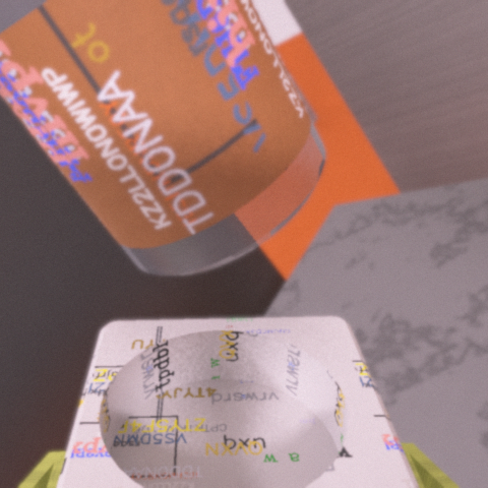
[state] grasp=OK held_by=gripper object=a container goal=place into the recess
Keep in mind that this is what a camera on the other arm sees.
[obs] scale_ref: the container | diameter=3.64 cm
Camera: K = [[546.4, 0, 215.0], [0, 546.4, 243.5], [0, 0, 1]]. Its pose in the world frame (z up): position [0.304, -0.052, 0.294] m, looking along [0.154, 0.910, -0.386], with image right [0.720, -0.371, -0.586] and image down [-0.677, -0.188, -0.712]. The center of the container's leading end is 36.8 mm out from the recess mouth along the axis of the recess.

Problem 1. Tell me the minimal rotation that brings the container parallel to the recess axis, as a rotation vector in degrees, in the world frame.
[9, 29, 2]

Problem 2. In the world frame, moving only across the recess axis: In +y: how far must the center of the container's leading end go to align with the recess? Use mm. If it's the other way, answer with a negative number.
-5.3

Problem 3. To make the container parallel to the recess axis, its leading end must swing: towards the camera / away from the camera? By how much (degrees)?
Towards, 7°

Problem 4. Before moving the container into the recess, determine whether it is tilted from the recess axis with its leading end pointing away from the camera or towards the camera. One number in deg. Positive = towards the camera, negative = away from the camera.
-7

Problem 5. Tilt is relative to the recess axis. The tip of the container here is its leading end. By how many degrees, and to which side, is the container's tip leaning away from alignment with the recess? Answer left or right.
29 degrees, right

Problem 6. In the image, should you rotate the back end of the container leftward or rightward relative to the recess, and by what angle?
Rightward, 29°

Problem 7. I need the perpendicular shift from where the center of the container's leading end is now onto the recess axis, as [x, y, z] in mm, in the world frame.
[-3.6, -5.3, 0.9]

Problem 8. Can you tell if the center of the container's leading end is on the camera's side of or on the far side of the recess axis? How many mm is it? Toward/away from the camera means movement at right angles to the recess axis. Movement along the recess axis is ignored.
Far side, 6.4 mm

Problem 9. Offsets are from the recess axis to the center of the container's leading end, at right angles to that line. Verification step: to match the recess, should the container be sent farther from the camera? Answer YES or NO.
NO

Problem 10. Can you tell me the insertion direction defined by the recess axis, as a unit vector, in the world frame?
[-0.53, 0.23, -0.81]

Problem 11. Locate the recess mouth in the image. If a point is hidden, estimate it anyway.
(223, 401)

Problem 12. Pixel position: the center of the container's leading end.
(229, 206)

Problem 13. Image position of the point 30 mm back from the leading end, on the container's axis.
(126, 45)

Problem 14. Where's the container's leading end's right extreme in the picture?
(317, 162)

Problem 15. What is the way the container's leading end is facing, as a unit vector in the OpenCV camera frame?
[0.50, 0.73, 0.47]

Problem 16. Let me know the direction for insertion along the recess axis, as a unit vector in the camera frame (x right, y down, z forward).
[0.01, 0.90, 0.44]

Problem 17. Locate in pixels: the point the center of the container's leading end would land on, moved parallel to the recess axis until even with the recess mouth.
(228, 379)

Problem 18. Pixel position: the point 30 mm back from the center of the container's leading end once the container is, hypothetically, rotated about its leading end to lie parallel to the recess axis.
(229, 12)
